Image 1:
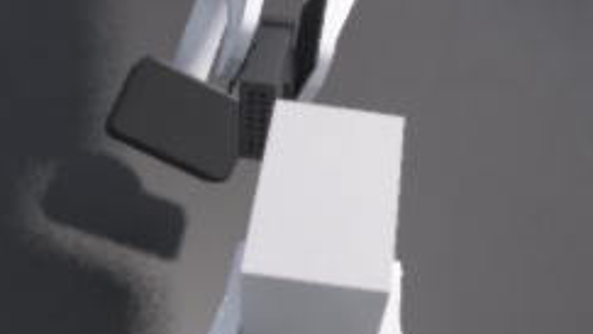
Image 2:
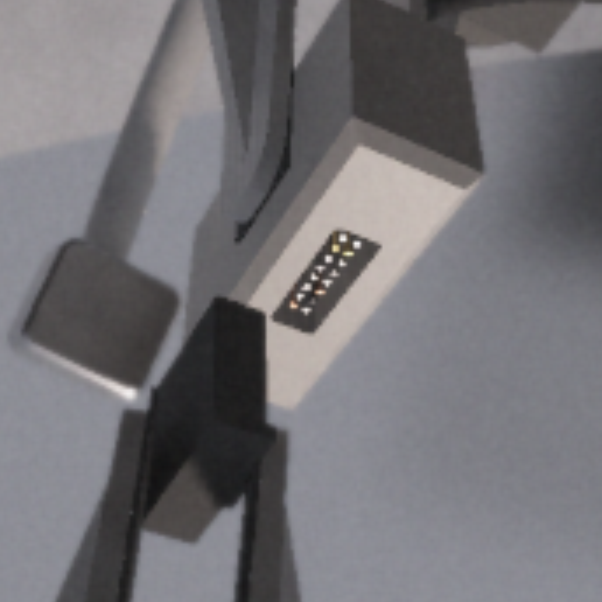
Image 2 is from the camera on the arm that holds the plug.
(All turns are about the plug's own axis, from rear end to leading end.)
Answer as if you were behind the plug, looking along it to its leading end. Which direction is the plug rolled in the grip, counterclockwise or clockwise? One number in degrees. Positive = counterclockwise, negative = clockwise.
-20

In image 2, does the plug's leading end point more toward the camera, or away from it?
Away
